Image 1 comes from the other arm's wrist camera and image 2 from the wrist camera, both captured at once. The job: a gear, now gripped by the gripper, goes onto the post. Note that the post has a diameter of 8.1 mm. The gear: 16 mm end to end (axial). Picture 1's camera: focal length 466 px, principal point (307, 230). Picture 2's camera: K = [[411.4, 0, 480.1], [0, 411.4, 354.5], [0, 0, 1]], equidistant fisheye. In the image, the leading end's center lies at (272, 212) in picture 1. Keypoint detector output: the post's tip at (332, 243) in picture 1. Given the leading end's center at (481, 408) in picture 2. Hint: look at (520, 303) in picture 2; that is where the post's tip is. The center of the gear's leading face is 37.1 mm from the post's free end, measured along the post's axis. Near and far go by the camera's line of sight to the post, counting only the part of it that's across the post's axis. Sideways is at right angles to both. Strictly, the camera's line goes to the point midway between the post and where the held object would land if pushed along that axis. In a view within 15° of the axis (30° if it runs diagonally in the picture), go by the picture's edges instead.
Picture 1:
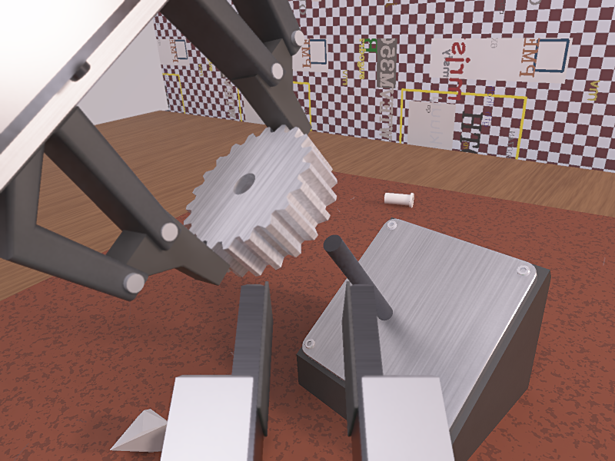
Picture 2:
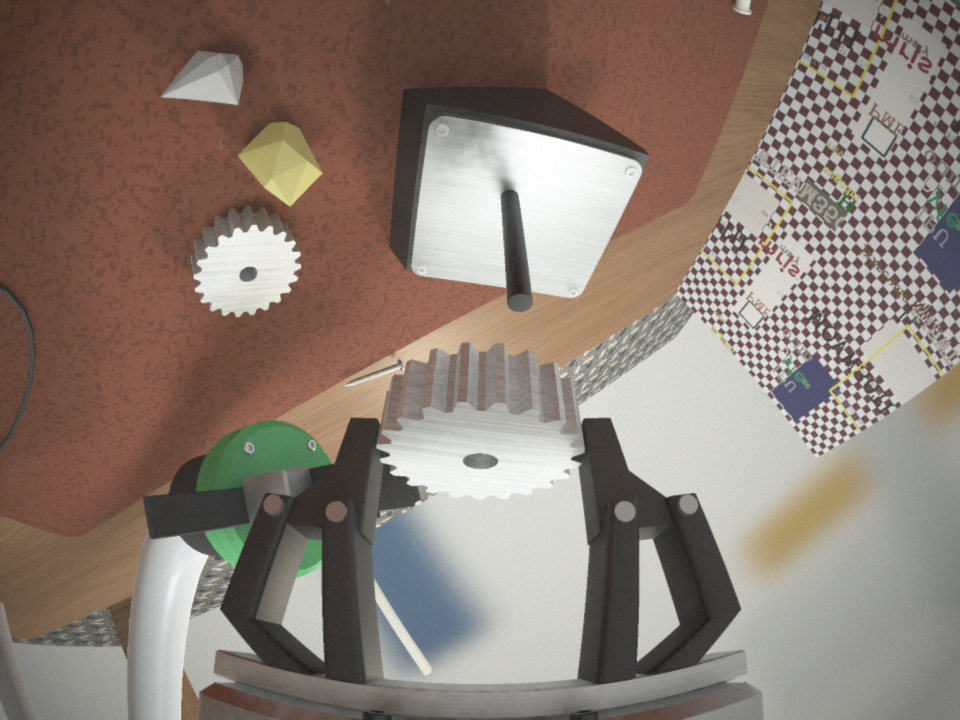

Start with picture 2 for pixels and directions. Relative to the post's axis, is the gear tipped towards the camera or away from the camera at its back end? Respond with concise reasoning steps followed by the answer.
If it were straight, the gear would be seen about 60° from end-on
It's seen about 55° from end-on
Its back end leans 60 - 55 = 5° towards the camera, so its leading end points away from the camera
So: towards
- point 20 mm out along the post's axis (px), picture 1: (310, 213)
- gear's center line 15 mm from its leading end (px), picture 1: (245, 184)
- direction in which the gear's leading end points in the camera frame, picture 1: [0.52, 0.56, 0.65]
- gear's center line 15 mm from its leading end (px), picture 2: (480, 459)
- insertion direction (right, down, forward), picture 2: [0.00, -0.80, 0.60]
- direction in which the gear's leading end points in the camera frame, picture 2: [0.02, -0.74, 0.67]
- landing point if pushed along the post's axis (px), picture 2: (481, 304)
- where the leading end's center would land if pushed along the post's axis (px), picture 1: (320, 268)
